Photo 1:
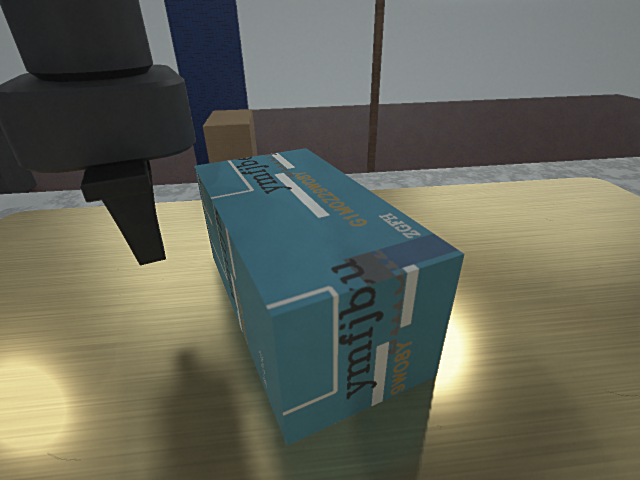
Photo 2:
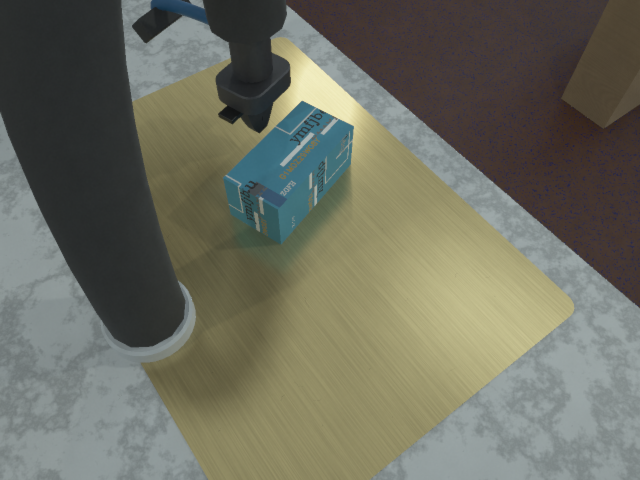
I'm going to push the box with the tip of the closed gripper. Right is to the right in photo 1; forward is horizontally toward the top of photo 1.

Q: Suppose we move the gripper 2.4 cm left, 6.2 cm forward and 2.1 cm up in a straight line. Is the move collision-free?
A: Yes
